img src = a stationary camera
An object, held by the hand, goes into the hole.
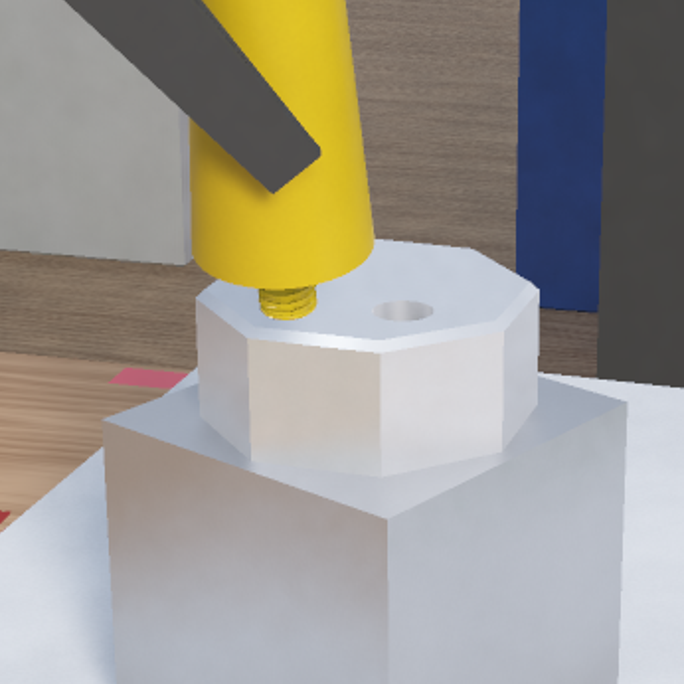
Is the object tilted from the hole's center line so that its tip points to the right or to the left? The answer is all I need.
Right
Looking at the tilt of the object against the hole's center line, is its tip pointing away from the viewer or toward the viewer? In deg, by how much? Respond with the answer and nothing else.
Away, 12°
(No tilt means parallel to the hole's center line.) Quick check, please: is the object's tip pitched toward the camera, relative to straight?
No
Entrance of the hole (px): (402, 310)
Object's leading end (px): (288, 306)
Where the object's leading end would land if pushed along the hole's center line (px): (289, 354)
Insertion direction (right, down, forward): [-0.05, 0.94, 0.34]
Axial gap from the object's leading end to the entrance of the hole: 9 mm
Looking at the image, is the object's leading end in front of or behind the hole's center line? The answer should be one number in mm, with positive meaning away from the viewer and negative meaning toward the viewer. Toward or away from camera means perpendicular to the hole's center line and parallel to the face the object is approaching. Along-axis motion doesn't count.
-22
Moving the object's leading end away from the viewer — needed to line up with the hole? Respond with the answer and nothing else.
Yes
